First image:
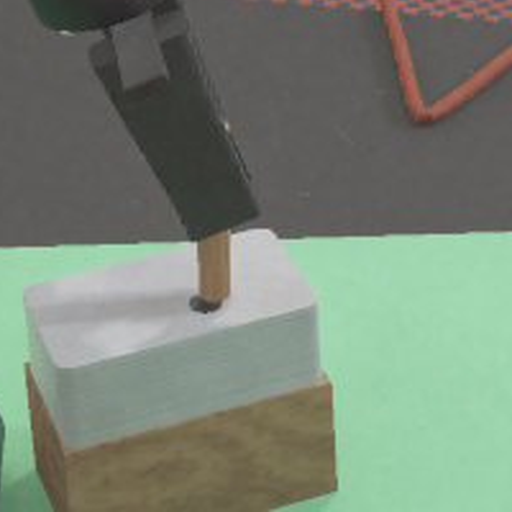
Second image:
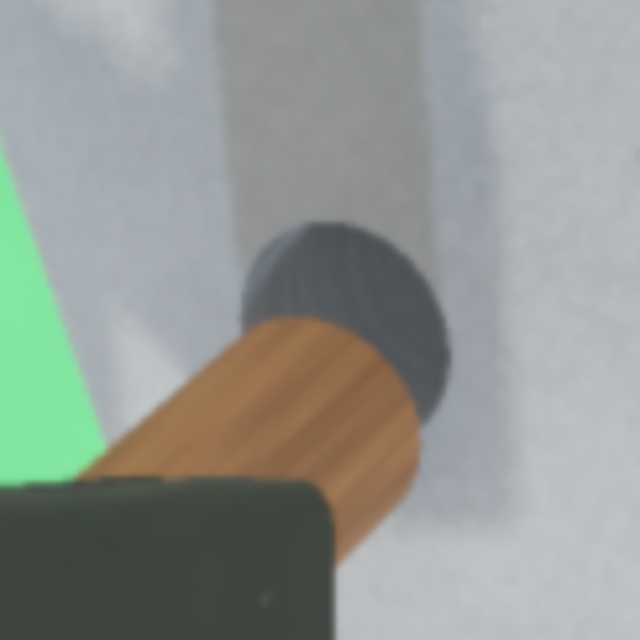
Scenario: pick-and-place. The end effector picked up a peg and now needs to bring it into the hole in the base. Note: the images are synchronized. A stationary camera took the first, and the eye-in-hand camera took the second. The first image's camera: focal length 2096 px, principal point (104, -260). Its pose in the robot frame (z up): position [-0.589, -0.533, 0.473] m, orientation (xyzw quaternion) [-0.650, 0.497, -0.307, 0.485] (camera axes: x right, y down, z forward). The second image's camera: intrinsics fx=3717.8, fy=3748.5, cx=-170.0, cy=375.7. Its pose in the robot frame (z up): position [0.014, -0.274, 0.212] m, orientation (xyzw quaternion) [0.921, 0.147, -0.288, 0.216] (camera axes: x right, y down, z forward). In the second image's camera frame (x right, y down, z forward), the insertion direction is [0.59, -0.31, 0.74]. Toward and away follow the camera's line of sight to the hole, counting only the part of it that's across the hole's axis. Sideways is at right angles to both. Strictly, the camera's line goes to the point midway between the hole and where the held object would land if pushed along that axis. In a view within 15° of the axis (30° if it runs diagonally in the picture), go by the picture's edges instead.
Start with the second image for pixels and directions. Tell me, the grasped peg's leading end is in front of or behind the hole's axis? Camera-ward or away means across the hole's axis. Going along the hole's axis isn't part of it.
behind
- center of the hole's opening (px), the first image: (205, 303)
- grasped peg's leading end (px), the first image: (214, 295)
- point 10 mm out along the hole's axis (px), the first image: (203, 276)
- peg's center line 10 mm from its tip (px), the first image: (214, 267)
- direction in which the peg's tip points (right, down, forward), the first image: [0.03, 0.96, 0.26]
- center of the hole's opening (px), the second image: (343, 336)
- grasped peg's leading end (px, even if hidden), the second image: (323, 417)
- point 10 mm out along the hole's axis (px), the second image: (230, 407)
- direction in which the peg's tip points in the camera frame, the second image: [0.52, -0.37, 0.77]
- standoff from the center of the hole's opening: 2 mm
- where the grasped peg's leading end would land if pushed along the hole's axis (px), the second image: (349, 400)
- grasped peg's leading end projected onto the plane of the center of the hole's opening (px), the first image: (215, 302)
